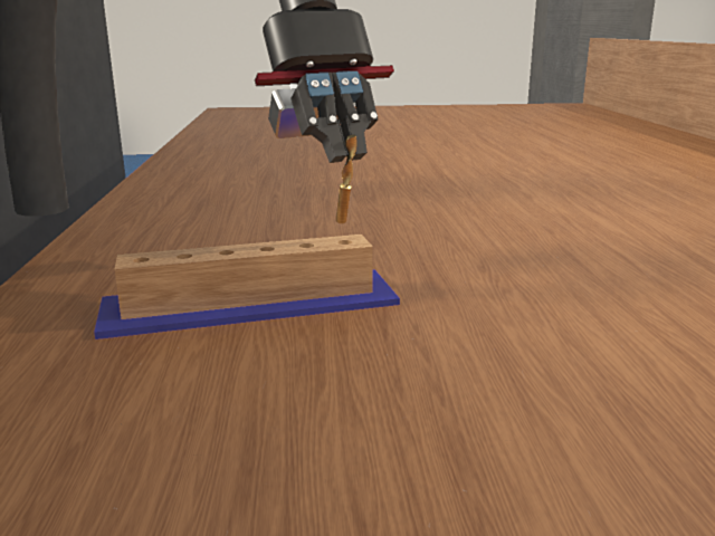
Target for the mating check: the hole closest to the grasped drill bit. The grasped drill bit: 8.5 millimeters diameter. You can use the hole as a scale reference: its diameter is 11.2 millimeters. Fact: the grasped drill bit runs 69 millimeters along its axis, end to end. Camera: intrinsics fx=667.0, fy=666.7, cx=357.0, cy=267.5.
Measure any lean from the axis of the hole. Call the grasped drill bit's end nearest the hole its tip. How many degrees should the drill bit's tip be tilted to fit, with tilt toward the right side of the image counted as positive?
7°
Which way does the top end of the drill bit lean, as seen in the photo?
Right
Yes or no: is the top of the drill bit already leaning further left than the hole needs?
no
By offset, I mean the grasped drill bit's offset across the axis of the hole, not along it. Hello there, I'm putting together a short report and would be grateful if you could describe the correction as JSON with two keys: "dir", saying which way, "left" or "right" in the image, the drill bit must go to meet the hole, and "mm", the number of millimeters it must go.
{"dir": "right", "mm": 3.0}
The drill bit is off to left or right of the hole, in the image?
Left
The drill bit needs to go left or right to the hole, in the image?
Right
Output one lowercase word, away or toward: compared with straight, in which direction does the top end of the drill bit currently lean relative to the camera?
toward
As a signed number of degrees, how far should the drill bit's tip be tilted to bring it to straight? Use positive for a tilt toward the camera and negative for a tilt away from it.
+13°
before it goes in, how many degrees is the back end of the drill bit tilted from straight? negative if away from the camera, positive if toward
+13°
